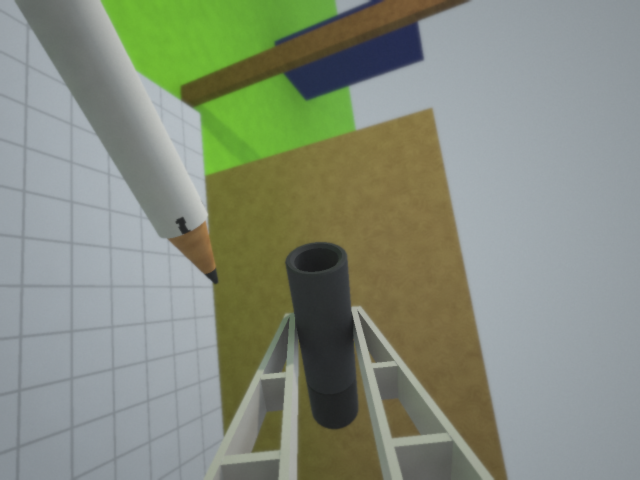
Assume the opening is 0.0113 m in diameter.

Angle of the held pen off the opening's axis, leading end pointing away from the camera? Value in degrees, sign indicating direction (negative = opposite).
+1

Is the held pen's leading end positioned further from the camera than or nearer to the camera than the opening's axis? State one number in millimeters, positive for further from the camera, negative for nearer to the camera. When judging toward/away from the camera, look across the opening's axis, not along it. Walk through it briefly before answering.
Leading end at (216, 282), opening at (316, 256)
Gap along the axis ≈ 0.2 mm
Pushed straight in, it lands at (216, 283)
Its miss has a component of 5.0 px nearer to the camera
Scale that way ≈ 2.24 px/mm
Offset = 5.0 / 2.24 = 2.2 mm
Answer: -2.2

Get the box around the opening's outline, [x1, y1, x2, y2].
[293, 245, 338, 269]

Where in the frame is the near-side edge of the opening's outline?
(321, 268)

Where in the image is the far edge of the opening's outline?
(311, 246)

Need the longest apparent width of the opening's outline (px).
45 px

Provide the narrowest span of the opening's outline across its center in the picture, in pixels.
24 px

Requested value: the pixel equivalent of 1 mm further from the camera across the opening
2.2

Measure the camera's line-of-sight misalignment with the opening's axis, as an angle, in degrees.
58 degrees

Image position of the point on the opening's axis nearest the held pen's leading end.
(315, 256)

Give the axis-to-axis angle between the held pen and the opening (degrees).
10 degrees
